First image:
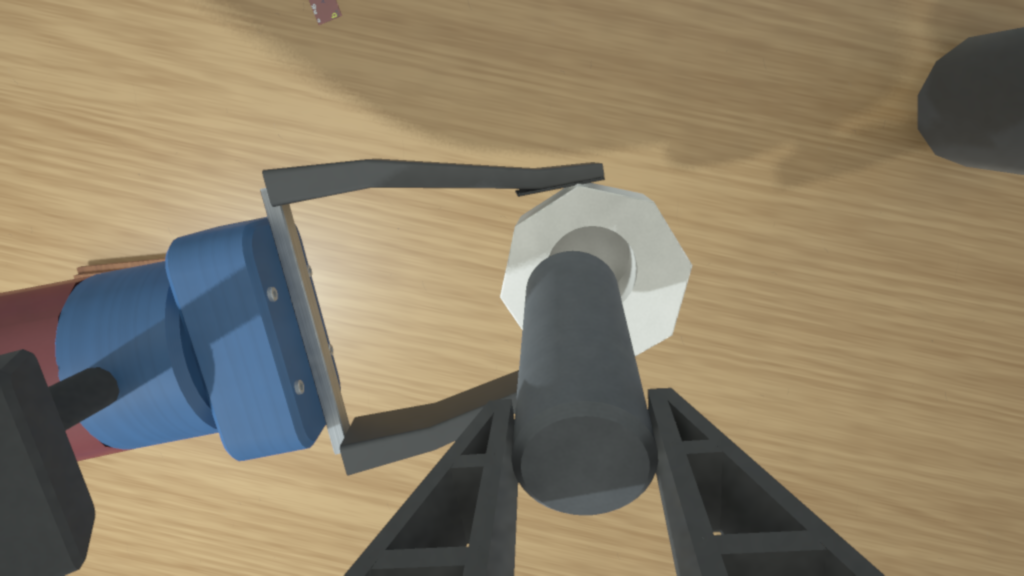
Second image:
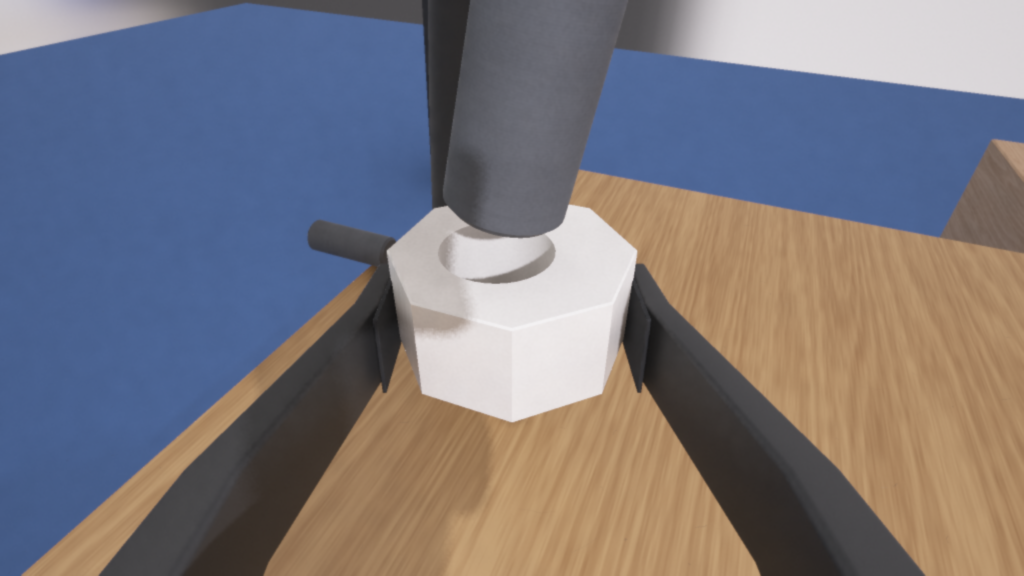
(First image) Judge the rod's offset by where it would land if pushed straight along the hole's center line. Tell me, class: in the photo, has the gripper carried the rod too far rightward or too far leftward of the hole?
It has carried it too far leftward.
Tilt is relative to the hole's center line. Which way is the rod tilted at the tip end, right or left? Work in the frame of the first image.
Left
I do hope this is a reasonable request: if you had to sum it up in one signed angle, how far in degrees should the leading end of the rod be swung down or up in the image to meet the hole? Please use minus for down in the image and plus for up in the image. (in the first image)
-11.3°
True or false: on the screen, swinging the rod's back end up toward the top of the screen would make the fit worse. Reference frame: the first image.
False
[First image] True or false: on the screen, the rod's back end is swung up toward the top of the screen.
False
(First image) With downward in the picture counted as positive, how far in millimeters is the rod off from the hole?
+3.2 mm
